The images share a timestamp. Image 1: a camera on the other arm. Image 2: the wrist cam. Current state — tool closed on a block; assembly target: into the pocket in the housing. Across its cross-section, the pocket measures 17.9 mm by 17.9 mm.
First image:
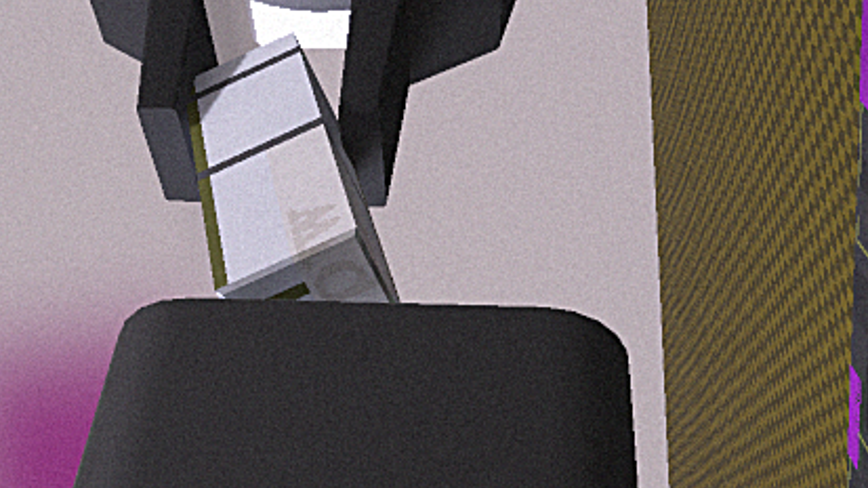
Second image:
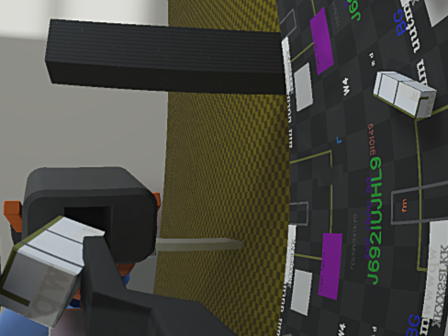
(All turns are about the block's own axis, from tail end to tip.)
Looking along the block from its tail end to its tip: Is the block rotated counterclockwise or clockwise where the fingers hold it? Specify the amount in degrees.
clockwise, 20 deg

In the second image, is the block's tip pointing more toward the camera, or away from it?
away
